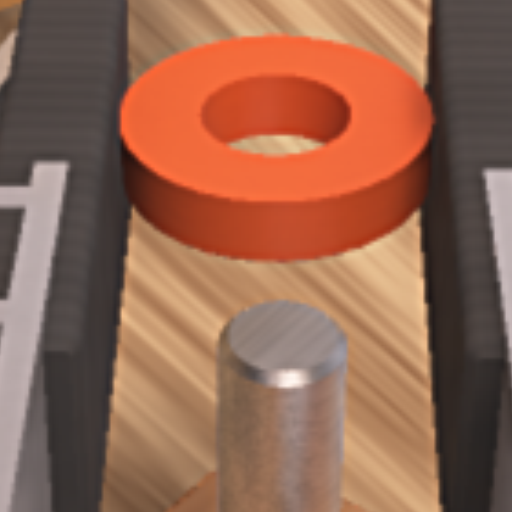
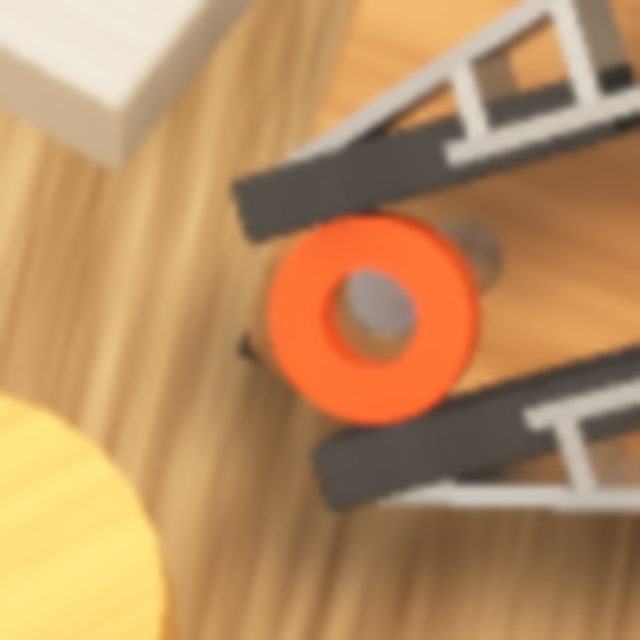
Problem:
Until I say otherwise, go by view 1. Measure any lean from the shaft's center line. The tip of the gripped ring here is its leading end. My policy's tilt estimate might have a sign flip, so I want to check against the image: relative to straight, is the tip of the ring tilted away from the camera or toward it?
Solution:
The tip is tilted toward the camera.
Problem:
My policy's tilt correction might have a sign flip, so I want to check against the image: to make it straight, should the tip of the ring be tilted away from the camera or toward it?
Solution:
The tip should be tilted away from the camera.
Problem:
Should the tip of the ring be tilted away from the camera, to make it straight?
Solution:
Yes
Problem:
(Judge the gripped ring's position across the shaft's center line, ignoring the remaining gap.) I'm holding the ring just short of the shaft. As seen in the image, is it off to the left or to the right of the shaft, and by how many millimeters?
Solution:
To the left, 1 mm
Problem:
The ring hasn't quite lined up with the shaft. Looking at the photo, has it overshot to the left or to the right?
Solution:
It has overshot to the left.
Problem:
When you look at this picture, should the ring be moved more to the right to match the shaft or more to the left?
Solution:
right
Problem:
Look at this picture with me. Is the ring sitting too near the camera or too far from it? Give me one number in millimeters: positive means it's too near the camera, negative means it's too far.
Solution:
+3 mm
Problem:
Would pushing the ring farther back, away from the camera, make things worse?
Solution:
No
